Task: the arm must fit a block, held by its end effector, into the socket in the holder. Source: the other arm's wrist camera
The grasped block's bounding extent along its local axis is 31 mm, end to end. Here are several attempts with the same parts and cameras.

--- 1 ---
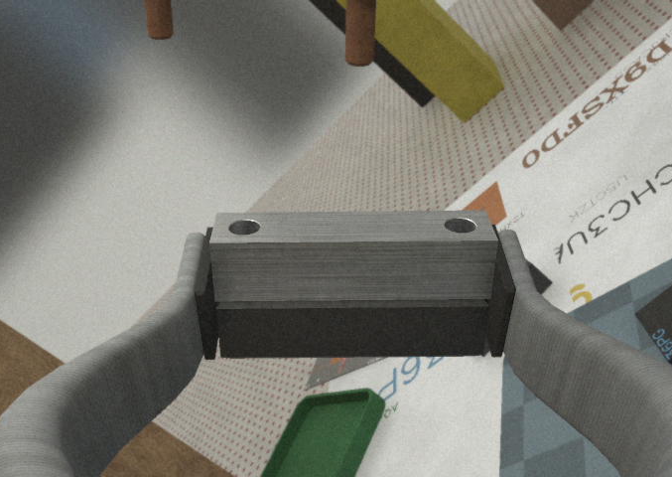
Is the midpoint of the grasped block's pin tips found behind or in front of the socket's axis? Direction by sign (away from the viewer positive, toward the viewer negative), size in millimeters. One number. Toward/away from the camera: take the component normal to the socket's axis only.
7.0

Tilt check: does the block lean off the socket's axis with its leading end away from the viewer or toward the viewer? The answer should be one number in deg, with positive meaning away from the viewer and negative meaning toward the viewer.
-3
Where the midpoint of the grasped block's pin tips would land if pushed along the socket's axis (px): [262, 209]

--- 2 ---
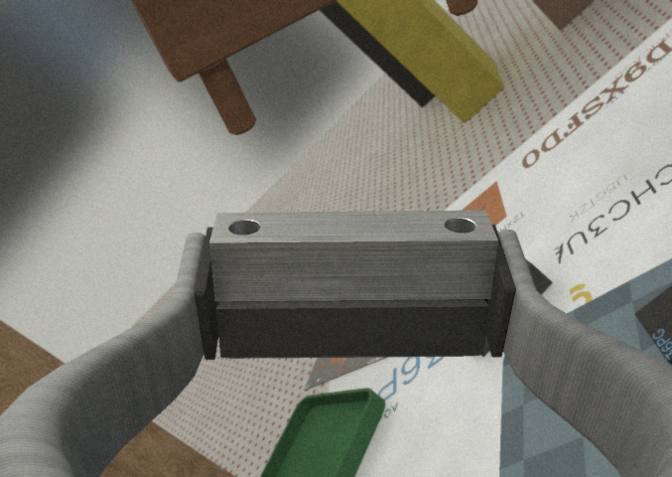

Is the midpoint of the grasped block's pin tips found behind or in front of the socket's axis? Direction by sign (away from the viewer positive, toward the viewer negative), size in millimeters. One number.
-6.1

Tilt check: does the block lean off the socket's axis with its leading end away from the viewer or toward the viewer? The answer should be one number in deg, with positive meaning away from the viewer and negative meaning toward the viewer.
1
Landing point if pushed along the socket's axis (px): [354, 243]

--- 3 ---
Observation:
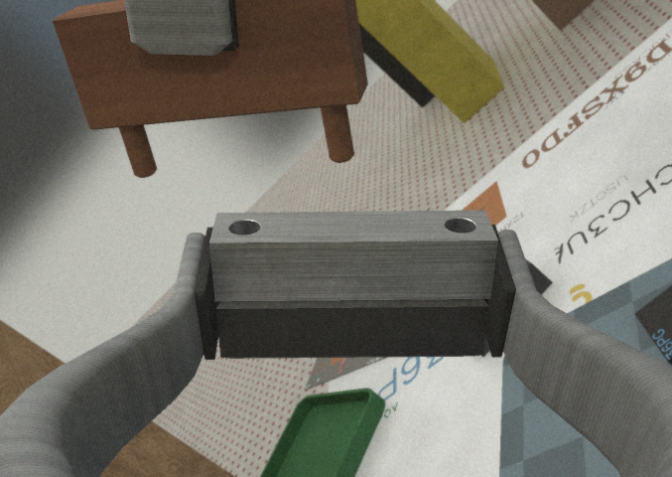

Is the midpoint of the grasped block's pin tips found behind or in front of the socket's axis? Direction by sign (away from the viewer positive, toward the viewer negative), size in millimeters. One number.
9.7

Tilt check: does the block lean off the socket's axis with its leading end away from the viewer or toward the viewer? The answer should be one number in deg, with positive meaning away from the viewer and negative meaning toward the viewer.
-1
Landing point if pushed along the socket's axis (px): [243, 204]

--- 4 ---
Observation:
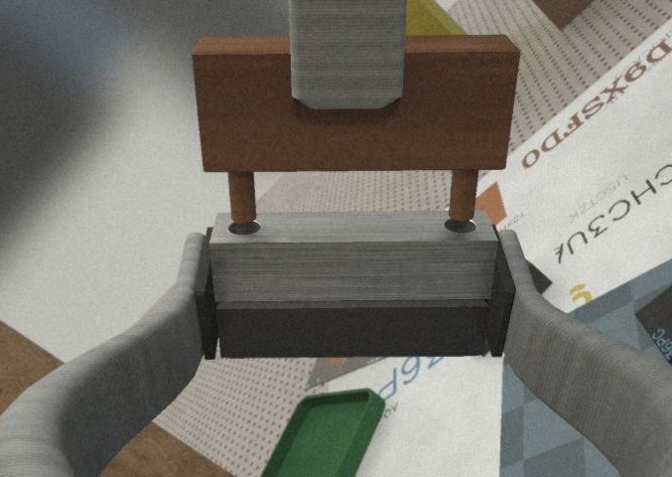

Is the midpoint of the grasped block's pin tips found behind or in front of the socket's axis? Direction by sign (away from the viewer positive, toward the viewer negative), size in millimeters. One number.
0.0

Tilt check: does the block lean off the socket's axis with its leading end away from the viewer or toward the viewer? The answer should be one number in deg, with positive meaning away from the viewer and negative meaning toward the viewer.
0
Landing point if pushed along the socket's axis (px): [352, 226]

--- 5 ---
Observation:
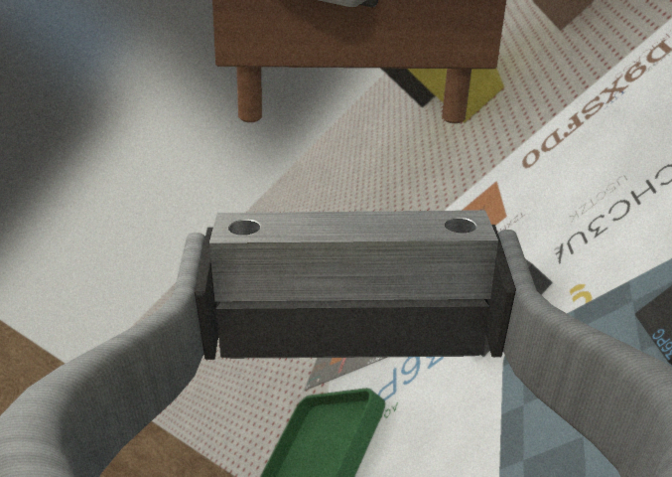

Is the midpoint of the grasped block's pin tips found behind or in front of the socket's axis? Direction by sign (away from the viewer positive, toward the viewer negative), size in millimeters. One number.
16.7

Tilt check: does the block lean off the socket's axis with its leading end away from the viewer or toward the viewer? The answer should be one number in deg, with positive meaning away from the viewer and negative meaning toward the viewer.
-1
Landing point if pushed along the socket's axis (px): [351, 185]

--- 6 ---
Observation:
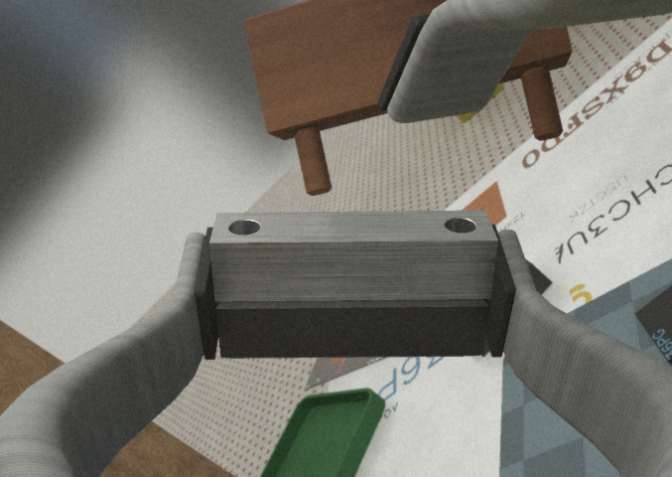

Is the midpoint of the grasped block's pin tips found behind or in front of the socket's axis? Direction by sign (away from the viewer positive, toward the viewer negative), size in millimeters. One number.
-2.4

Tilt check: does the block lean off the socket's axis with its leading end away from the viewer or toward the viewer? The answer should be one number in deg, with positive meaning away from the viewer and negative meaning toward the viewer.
-31
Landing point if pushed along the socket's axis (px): [425, 235]

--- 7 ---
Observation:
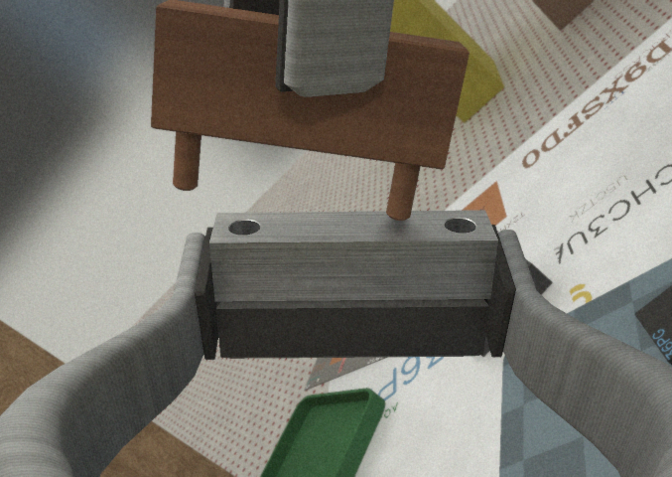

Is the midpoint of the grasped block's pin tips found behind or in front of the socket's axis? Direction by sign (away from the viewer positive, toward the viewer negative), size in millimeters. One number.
2.8

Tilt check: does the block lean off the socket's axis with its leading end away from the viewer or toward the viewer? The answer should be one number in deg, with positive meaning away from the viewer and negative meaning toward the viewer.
-6
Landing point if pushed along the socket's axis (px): [292, 219]

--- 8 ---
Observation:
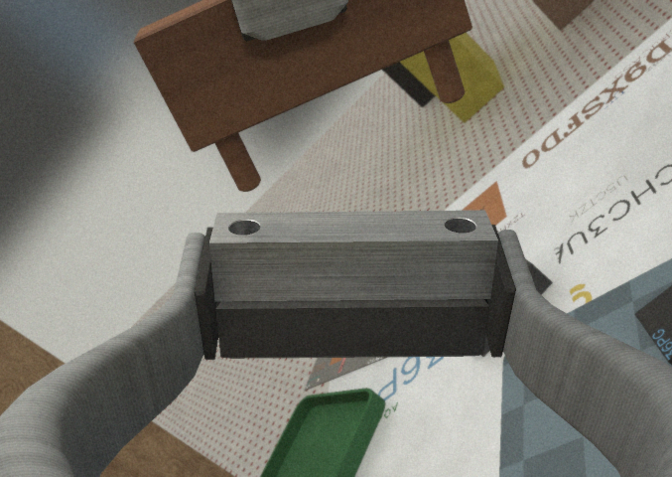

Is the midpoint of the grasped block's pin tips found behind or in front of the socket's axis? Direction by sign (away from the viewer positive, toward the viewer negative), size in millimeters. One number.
5.0
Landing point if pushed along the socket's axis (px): [350, 212]
